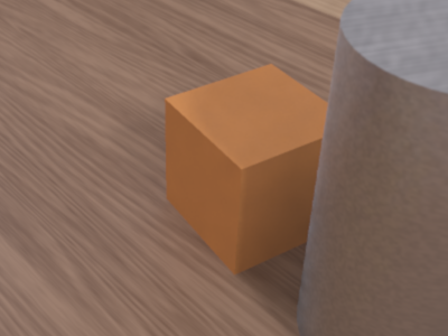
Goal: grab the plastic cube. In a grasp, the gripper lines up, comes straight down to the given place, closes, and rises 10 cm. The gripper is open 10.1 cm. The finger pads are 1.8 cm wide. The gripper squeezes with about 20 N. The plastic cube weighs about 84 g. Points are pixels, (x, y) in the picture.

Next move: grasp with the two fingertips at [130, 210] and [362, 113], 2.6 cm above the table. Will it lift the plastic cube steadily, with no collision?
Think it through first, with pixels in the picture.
Way in: clear.
The fingers overlap it by 2.0 cm from their tips.
Width at the pads: 4.5 cm
Once gripped, the pads press on it head-on.
Weight: about 84 g
Center of mass: [253, 164], 0.1 cm horizontally from the middle of where it's gripped
The pads can hold that.
Answer: Yes
